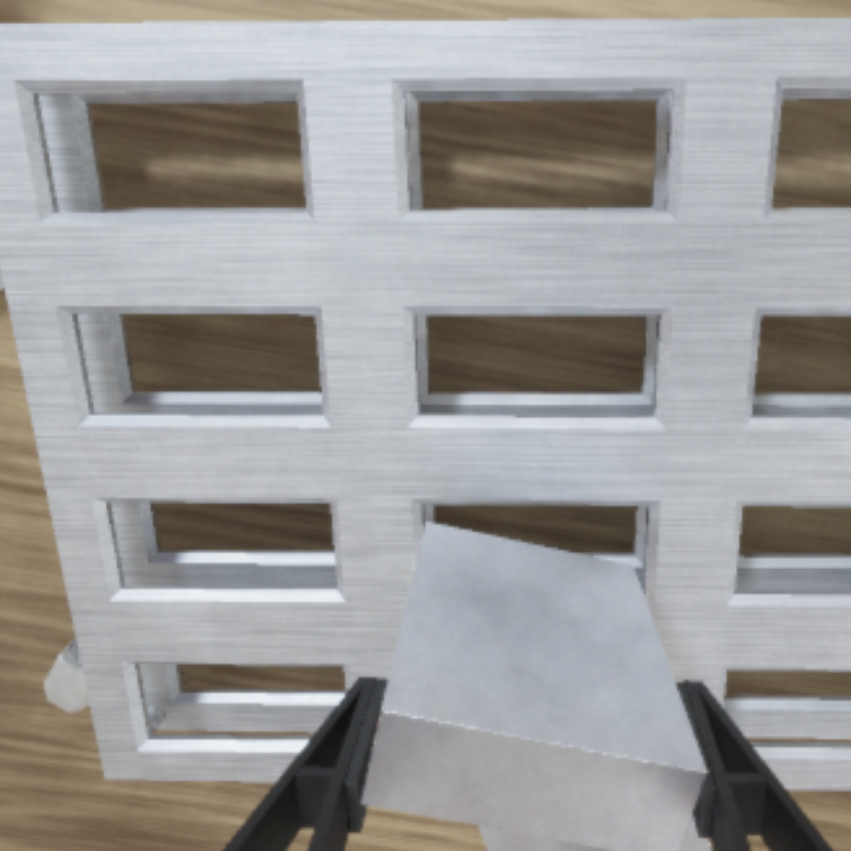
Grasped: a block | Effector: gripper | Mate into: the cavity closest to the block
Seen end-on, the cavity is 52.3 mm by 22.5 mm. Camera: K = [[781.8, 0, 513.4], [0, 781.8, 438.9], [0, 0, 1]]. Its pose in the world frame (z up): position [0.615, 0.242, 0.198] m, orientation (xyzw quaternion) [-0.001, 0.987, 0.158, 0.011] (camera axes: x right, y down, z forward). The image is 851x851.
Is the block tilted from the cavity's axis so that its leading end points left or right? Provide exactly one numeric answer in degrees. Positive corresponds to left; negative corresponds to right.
2.1
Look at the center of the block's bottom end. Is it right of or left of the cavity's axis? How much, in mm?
left, 2.9 mm
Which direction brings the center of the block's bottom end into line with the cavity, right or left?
right
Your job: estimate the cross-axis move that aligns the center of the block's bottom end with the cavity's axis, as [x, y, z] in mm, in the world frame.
[-2.9, 0.5, 0.0]
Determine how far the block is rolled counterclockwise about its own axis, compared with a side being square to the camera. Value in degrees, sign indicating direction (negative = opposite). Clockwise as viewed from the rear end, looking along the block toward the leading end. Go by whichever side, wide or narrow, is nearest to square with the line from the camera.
-16.2
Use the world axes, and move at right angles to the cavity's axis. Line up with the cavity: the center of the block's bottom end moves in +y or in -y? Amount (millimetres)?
+y, 0.5 mm
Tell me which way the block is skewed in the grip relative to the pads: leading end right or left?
left
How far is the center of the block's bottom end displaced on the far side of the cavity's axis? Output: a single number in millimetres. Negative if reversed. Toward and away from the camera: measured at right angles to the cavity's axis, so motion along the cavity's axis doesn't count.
-0.5
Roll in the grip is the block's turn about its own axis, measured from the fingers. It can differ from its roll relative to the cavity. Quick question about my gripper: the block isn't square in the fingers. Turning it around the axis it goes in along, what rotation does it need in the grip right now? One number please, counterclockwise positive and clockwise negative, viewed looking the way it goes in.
13.4°
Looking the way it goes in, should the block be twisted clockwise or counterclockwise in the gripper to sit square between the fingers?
It should be twisted counterclockwise in the gripper.
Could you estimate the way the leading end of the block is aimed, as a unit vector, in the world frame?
[0.04, 0.02, -1.00]
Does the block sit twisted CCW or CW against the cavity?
It sits twisted 13.4° CW.
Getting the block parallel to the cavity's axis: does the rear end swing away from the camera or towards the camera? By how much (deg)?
away, 1.4 degrees
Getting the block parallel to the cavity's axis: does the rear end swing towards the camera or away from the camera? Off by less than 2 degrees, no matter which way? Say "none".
none
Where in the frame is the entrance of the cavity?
(535, 553)
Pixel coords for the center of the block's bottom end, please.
(522, 575)
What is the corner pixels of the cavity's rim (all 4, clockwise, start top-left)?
(420, 507), (651, 509), (646, 597), (424, 595)
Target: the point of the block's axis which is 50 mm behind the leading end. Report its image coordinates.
(529, 723)
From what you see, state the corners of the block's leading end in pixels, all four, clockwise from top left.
(426, 521), (633, 565), (613, 627), (411, 586)
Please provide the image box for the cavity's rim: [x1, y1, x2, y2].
[420, 507, 651, 597]
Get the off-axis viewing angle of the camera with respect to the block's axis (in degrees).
26.8 degrees
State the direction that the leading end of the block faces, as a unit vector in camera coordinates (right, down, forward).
[-0.01, -0.29, 0.96]
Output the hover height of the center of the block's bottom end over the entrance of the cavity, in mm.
11.9 mm
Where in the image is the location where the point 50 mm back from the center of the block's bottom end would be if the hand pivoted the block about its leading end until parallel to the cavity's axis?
(518, 729)
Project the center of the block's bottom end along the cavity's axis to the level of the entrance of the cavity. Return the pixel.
(522, 551)
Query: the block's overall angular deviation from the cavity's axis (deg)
2.5 degrees
